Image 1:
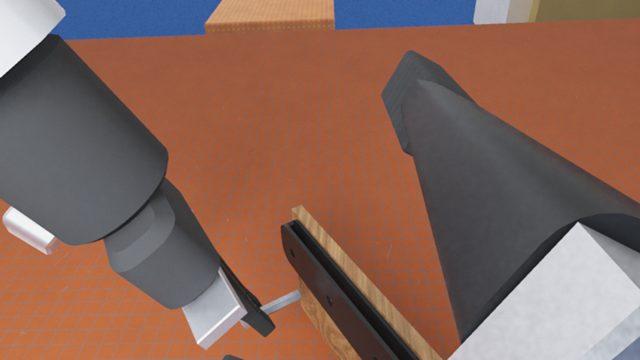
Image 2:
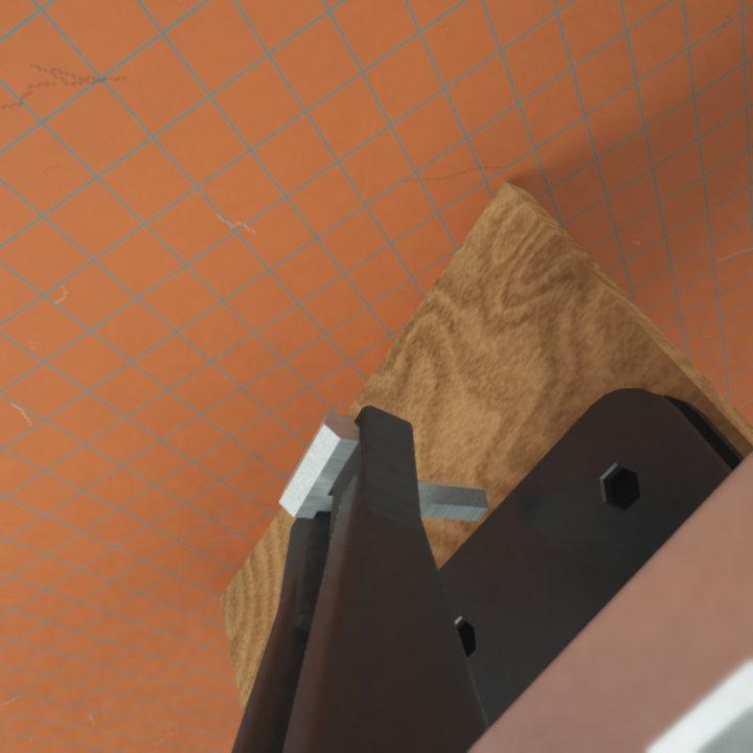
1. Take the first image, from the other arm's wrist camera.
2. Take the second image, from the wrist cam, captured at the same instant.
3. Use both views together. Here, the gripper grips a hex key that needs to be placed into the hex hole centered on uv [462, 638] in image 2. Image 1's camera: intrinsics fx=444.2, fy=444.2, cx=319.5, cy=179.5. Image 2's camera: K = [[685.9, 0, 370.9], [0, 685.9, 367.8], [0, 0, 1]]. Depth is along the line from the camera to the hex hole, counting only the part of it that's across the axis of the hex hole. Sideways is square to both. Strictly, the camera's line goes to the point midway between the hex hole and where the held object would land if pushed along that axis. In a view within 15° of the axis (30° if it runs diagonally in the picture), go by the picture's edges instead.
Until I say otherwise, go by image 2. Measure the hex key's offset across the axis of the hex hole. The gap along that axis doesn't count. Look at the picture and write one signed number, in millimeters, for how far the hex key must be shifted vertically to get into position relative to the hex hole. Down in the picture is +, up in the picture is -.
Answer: +21.7 mm

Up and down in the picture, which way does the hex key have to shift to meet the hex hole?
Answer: Down

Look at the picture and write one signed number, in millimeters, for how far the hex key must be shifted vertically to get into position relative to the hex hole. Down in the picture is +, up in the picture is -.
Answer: +21.7 mm

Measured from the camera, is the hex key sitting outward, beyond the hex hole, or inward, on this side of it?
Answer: Inward

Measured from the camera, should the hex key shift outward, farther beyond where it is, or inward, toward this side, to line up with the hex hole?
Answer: Outward

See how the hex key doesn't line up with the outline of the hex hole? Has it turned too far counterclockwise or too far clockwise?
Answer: counterclockwise

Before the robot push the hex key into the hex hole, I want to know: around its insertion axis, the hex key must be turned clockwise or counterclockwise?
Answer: Clockwise
